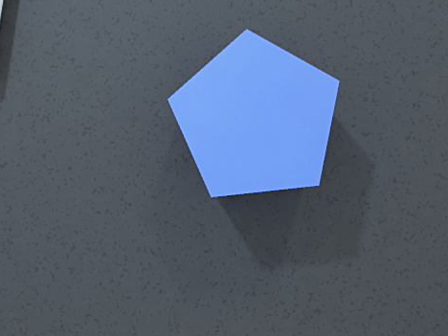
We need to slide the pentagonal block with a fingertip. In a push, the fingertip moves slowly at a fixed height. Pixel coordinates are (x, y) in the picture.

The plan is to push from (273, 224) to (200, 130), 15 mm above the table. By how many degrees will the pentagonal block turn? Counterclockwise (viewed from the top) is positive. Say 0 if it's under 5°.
-38
